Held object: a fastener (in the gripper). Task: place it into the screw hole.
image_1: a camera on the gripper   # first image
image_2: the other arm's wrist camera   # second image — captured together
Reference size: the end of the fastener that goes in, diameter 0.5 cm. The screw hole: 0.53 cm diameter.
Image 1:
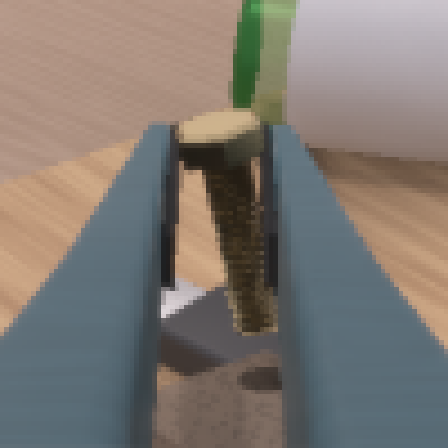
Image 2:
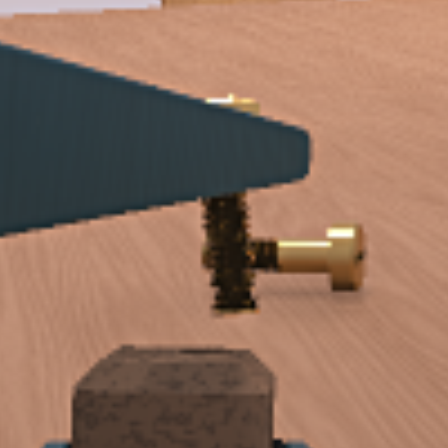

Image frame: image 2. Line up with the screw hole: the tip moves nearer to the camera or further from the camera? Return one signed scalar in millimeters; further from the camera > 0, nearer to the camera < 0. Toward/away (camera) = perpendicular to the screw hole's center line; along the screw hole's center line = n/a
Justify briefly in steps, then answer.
Image 2: tip at (236, 314), screw hole at (206, 352)
Image 1: tip at (260, 325), screw hole at (264, 379)
Let g be the gap along the axis, d the offset away from image 2's camera, and s the offset to the right in image 2
s ≈ 2.9 mm
In image 2 it looks 3.8 mm out along the axis: 1.0 g + 0.09 d = 3.8
In image 1 it looks -0.2 mm across the axis (right is positive): -0.65 d + 0.76 s = -0.2
Solving: g = 3.5 mm, d = 3.7 mm
=> -3.7
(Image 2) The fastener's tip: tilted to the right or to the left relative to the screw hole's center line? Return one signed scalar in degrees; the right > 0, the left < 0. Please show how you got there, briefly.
Tip at (236, 314)
10 mm back along its center line: (225, 212)
If it were straight, that would be at (238, 211)
The difference has a component of 13.0 px to the left
At about 10.24 px/mm, that's 13.0 / 10.24 = 1.3 mm
Its tail end leans asin(1.3 / 10) = 7° that way, so its tip points to the right
=> 7
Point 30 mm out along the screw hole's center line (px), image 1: (253, 72)
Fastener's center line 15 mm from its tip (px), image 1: (228, 179)
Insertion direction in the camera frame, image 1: [0.05, 0.98, 0.21]
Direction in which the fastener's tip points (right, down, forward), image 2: [0.11, 0.99, -0.06]
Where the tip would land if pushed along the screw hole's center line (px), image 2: (235, 349)
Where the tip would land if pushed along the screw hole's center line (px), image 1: (261, 358)
